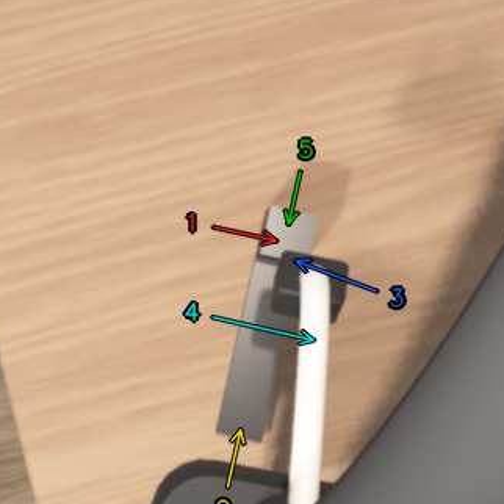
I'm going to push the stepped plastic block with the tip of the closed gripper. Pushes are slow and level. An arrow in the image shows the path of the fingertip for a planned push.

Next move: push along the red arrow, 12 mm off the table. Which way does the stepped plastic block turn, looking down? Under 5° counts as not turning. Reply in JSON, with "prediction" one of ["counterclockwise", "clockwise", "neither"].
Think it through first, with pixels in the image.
The push goes from (213, 227) to (275, 240).
In the image, it goes mostly right.
The center of mass is at (271, 294).
The push's line passes above the center of mass.
Pushing right, above the center of mass, turns it clockwise.
Answer: {"prediction": "clockwise"}
